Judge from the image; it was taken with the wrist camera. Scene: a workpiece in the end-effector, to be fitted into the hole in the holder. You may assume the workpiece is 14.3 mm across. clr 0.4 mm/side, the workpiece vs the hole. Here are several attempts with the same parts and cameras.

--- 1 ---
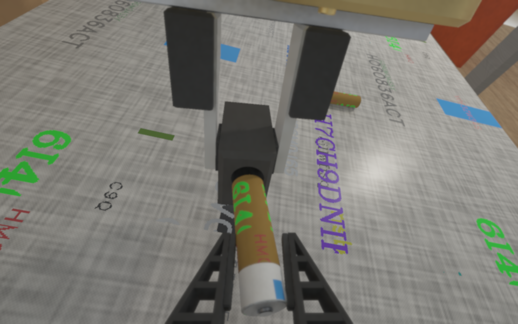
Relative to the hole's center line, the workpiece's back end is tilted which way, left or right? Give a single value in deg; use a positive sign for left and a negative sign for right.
-5
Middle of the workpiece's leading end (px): (247, 185)
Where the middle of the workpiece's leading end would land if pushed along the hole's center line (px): (247, 182)

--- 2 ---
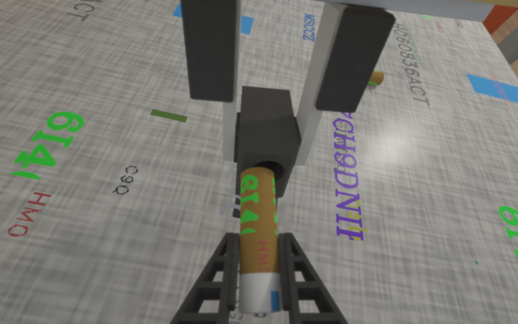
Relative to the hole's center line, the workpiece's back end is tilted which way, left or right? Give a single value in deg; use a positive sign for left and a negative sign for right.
-1
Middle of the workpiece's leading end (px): (257, 174)
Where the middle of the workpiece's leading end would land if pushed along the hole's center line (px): (257, 172)

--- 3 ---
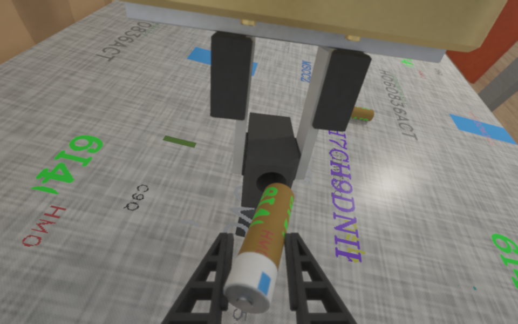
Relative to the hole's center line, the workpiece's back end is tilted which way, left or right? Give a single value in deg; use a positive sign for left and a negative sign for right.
14
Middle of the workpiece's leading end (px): (279, 195)
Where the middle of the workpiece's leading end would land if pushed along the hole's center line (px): (278, 183)

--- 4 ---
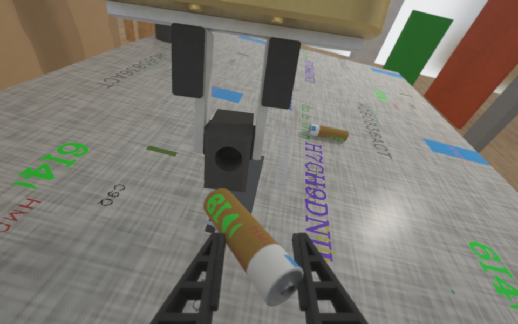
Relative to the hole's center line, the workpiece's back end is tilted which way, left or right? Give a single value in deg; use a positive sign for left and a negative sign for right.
-31
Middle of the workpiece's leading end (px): (218, 201)
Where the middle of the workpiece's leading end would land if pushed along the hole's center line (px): (225, 172)

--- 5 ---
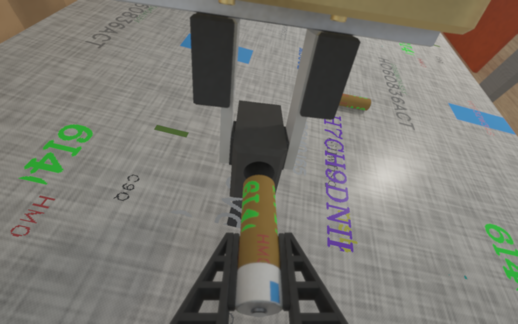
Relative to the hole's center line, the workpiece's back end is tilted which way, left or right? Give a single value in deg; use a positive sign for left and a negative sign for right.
0
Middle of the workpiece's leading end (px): (258, 185)
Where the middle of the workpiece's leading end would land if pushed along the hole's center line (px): (258, 173)

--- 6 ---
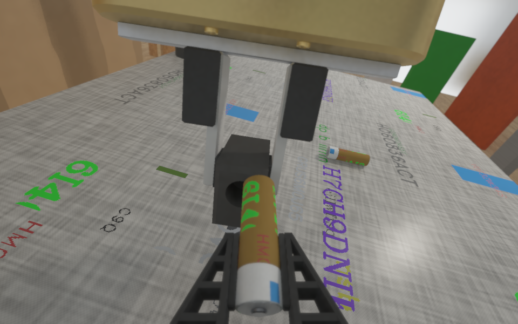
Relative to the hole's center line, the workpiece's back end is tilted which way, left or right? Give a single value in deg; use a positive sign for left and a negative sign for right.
-6
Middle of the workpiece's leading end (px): (258, 185)
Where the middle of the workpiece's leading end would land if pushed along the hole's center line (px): (259, 183)
